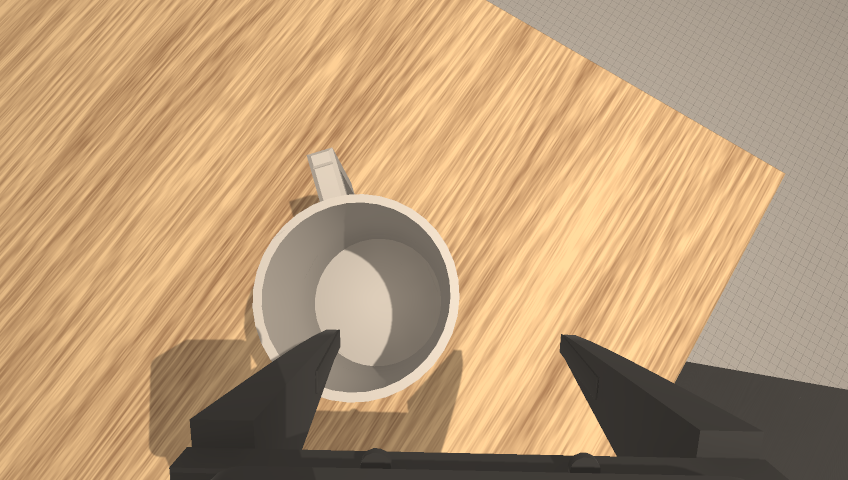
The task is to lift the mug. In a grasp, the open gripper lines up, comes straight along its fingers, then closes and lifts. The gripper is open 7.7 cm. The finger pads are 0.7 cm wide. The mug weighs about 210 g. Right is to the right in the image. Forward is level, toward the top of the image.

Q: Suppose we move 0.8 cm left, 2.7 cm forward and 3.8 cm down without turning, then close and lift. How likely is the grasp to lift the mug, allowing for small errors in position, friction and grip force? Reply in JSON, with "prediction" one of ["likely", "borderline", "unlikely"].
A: {"prediction": "likely"}

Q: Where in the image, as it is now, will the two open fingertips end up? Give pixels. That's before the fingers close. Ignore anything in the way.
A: (342, 272) and (512, 276)
